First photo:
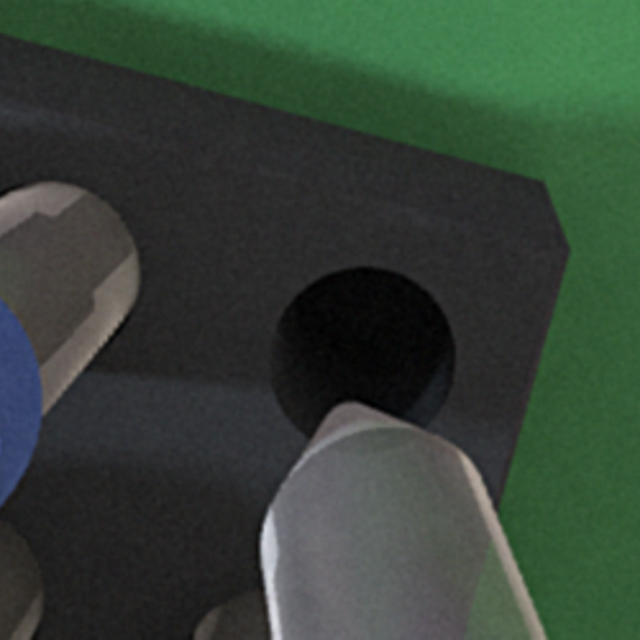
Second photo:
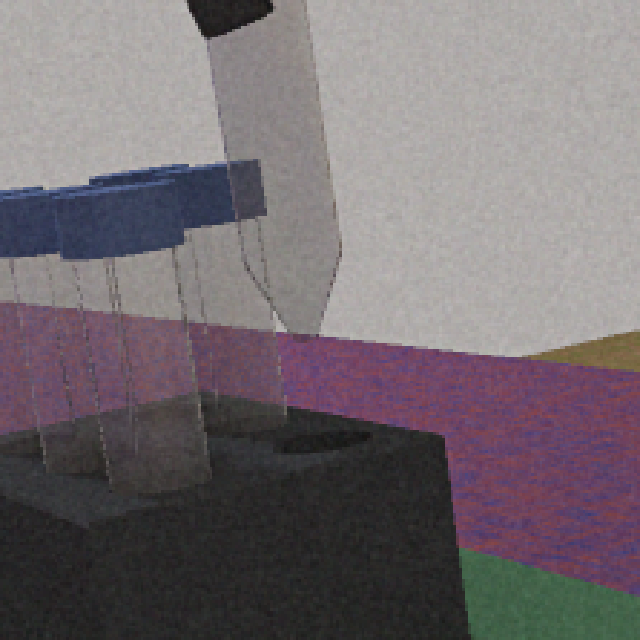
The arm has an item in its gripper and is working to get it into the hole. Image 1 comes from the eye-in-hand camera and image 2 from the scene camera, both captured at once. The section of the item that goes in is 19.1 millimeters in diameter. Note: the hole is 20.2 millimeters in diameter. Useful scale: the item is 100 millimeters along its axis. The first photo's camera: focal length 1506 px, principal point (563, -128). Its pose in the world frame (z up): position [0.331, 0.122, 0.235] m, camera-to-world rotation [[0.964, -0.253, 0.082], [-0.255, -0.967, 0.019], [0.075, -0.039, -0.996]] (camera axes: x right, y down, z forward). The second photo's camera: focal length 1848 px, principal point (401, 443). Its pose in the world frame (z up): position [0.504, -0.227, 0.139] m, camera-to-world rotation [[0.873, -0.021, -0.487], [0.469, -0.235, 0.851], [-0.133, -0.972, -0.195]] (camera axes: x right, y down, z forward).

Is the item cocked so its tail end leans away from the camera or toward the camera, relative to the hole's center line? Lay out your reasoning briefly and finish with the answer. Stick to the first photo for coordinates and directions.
Tip at (348, 426)
20 mm back along its center line: (383, 553)
If it were straight, that would be at (331, 507)
The difference has a component of 40.9 px away from the camera
At about 12.56 px/mm, that's 40.9 / 12.56 = 3.3 mm
Its tail end leans asin(3.3 / 20) = 9° that way, so its tip points toward the camera
So: away
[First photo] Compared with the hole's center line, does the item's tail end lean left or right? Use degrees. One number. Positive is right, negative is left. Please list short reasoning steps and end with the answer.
Tip at (348, 426)
20 mm back along its center line: (383, 553)
If it were straight, that would be at (331, 507)
The difference has a component of 59.6 px right
At about 12.29 px/mm, that's 59.6 / 12.29 = 4.8 mm
Its tail end leans asin(4.8 / 20) = 14° that way, so its tip points left
So: 14
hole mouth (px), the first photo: (362, 360)
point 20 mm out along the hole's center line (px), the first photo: (350, 420)
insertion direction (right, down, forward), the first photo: [-0.07, 0.04, 1.00]
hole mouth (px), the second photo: (322, 442)
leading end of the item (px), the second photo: (305, 337)
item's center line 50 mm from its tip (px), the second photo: (267, 92)
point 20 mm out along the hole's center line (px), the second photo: (307, 343)
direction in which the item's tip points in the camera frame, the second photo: [0.12, 0.87, 0.47]
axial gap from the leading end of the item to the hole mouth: 21.1 mm
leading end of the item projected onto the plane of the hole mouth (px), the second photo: (320, 442)
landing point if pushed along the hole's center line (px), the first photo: (361, 362)
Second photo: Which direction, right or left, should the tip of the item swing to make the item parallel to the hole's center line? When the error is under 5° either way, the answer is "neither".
neither
